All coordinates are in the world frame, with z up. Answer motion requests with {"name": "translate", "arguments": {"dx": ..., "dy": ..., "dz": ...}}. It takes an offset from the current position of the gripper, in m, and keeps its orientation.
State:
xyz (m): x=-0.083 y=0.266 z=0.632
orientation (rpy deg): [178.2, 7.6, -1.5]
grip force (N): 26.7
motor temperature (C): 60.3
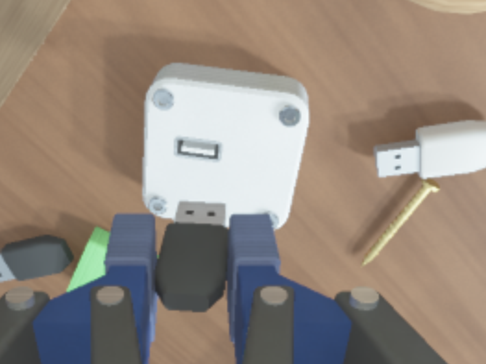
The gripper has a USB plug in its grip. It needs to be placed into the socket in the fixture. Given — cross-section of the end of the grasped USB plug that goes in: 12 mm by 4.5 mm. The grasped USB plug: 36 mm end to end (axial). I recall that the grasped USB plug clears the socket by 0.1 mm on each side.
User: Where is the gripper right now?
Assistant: x=-0.083 y=0.266 z=0.632

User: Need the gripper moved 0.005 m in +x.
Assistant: {"name": "translate", "arguments": {"dx": 0.005, "dy": 0.000, "dz": 0.000}}

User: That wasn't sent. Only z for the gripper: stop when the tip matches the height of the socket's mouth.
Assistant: {"name": "translate", "arguments": {"dx": 0.000, "dy": 0.000, "dz": -0.031}}
